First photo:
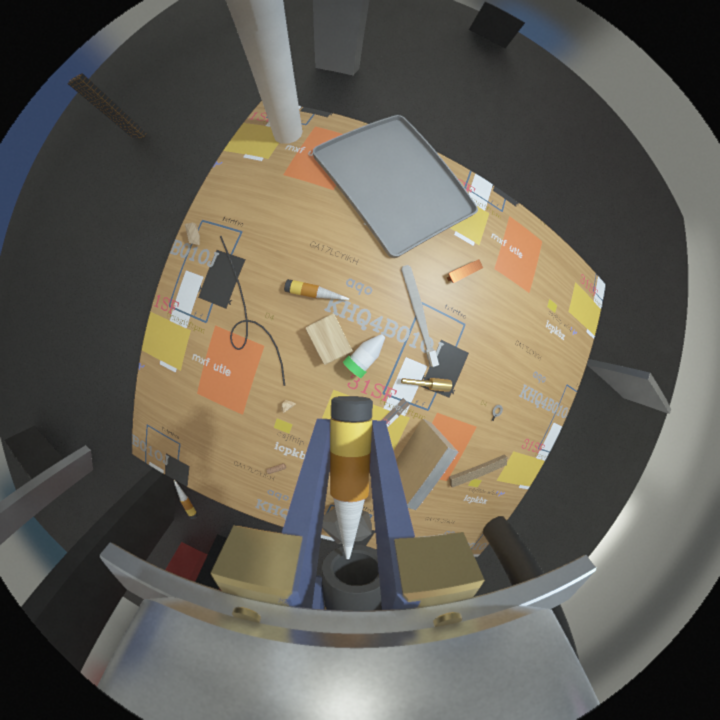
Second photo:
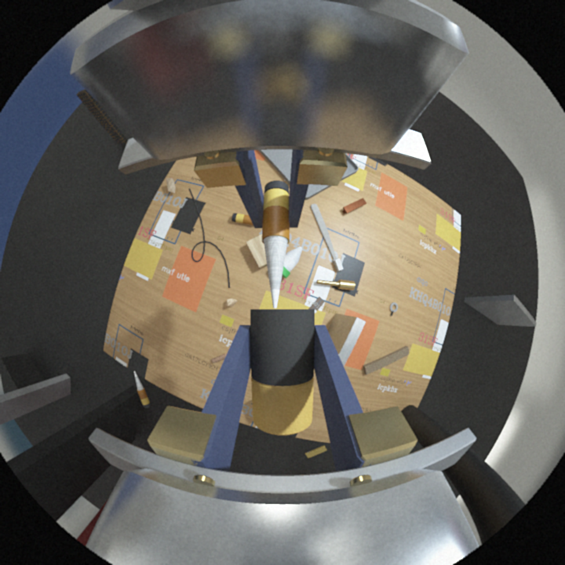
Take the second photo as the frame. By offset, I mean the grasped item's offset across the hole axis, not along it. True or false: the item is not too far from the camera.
False
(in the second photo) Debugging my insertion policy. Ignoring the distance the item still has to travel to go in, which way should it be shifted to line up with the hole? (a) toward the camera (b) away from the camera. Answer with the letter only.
a
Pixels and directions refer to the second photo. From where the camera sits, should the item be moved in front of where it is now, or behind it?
in front
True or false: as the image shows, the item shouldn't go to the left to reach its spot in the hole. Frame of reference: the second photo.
True
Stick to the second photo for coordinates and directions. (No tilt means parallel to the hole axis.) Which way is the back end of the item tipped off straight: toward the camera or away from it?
The back end is tipped away from the camera.
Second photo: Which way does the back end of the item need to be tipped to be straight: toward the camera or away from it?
The back end needs to be tipped toward the camera.
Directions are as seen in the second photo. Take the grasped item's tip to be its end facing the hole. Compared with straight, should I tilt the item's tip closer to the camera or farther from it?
Farther from the camera.
